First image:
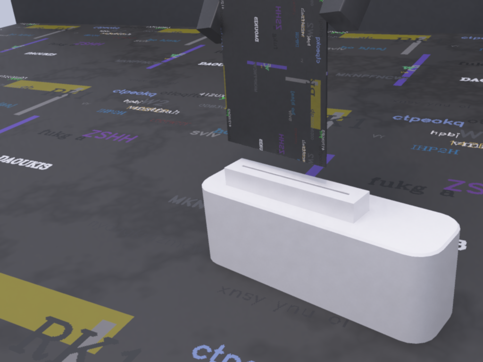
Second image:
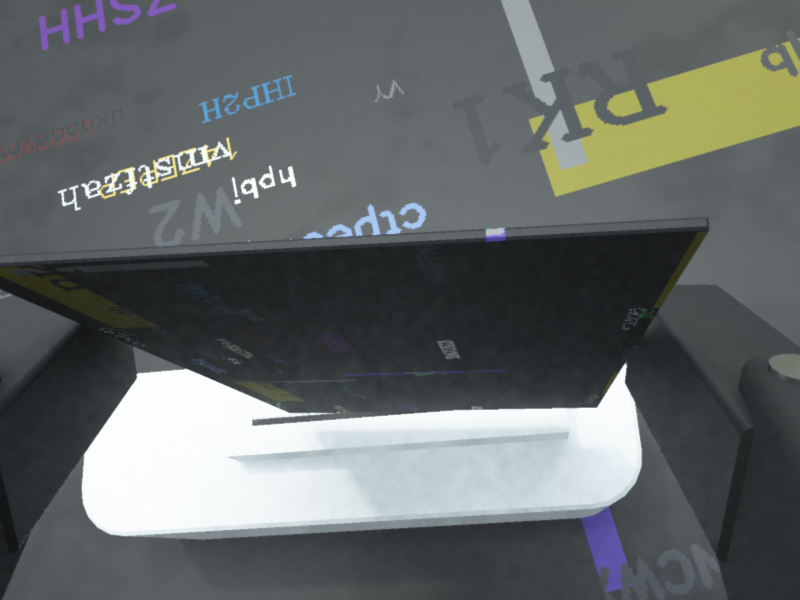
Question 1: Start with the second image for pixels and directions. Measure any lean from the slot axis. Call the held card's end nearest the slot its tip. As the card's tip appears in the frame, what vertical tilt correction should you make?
Tip tilted down

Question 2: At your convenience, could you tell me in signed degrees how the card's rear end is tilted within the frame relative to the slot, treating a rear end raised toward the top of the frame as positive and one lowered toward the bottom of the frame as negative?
-3°

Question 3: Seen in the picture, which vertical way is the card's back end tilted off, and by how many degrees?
Down, 3°

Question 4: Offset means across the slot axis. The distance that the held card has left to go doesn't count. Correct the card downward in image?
No

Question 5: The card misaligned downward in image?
Yes

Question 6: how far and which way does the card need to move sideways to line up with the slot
10.3 mm left

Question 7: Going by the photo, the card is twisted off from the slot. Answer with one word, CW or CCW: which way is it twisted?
CW
